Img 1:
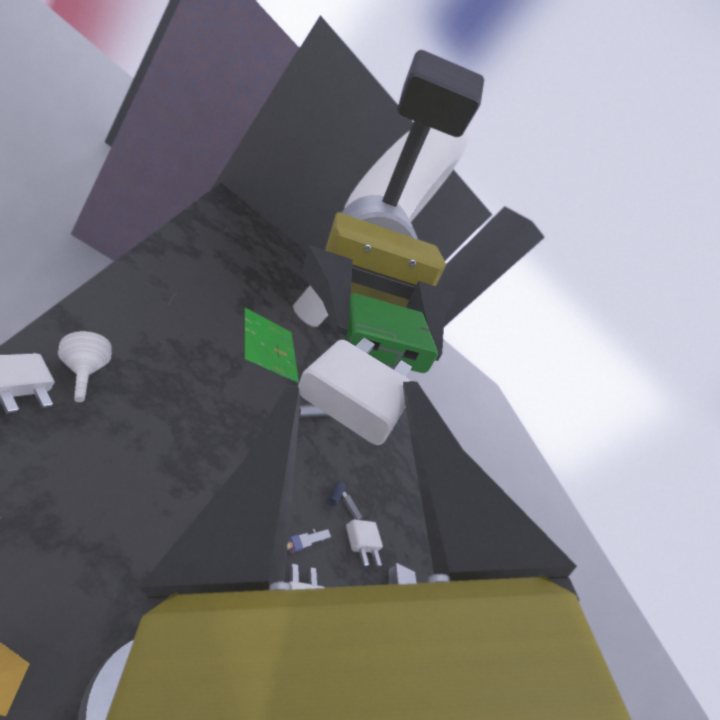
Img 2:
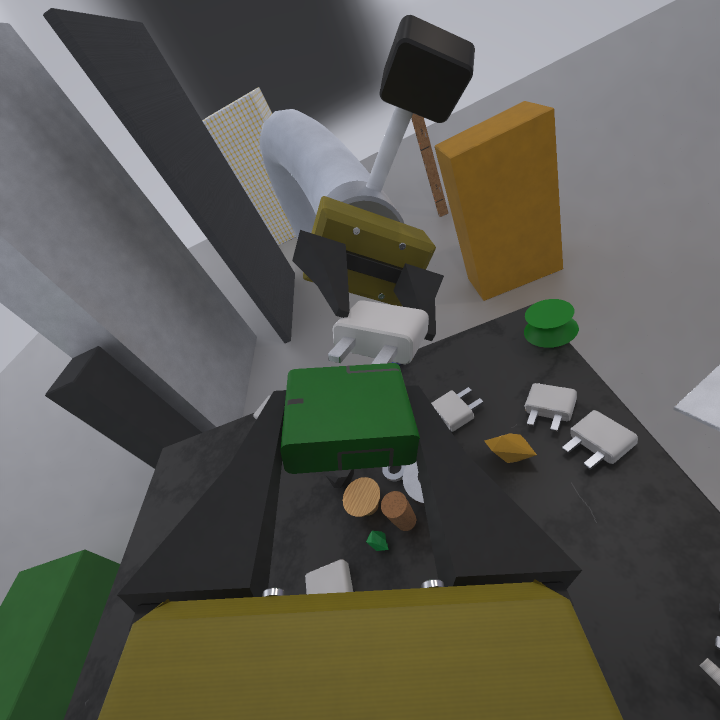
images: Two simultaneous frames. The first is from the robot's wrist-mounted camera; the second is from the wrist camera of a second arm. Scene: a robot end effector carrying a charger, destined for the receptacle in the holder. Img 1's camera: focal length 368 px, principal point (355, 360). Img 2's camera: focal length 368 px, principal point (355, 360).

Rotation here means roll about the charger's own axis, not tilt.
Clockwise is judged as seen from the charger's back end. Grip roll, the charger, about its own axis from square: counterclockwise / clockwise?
clockwise
